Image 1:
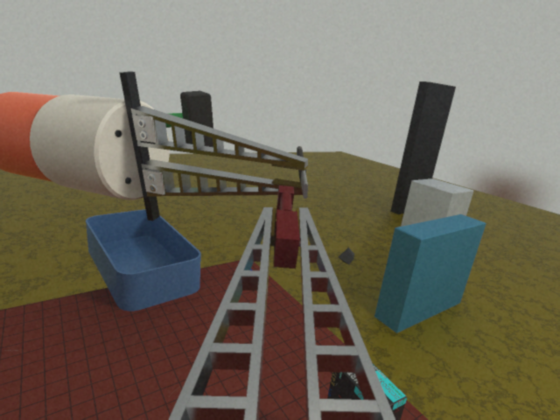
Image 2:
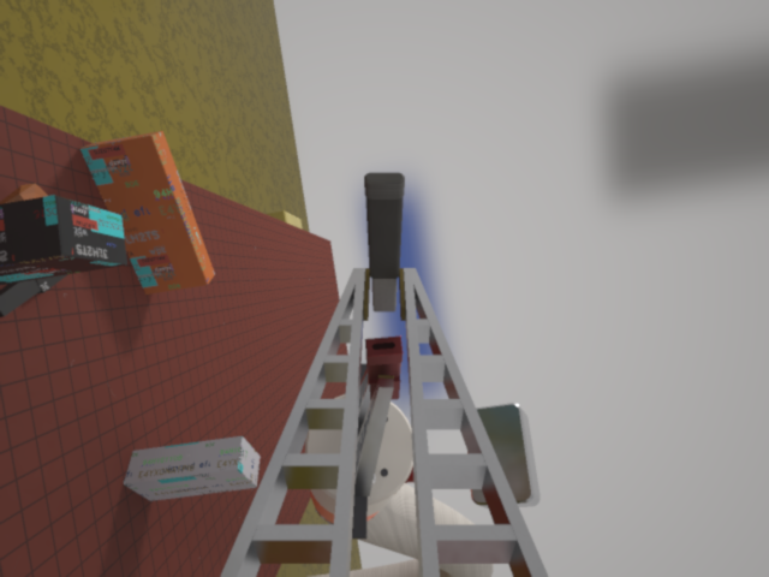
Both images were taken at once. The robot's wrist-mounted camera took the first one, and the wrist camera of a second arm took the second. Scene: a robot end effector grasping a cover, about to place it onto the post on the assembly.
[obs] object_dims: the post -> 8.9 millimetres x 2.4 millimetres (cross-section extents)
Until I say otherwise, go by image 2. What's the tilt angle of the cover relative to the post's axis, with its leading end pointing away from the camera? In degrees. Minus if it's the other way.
0
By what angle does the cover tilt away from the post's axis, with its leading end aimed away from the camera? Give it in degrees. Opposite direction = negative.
0
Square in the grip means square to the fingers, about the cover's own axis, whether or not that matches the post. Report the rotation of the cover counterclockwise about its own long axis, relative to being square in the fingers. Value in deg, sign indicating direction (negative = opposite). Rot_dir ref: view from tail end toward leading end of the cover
-5
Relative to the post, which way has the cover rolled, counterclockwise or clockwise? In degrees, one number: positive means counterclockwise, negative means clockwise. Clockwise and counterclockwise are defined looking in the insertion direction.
-5
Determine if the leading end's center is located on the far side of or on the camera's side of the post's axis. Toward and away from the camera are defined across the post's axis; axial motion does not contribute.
Camera's side
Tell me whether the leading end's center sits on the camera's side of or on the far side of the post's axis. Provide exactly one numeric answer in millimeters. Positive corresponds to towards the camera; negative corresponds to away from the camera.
11.4
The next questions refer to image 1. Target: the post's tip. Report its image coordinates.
(305, 191)
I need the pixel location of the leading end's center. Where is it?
(284, 198)
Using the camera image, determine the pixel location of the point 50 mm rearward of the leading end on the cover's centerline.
(286, 251)
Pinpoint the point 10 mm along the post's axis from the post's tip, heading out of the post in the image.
(306, 199)
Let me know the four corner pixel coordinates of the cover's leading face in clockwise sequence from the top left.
(278, 185), (293, 186), (290, 210), (276, 209)
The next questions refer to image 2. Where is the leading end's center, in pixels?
(383, 345)
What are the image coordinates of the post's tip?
(384, 309)
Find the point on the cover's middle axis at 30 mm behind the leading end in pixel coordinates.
(383, 374)
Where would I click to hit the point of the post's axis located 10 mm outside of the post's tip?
(384, 321)
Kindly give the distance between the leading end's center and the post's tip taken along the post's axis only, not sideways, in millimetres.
8.5 mm
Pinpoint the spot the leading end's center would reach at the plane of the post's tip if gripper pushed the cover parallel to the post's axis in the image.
(383, 336)
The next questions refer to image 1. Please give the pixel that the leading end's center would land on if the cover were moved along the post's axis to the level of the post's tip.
(284, 191)
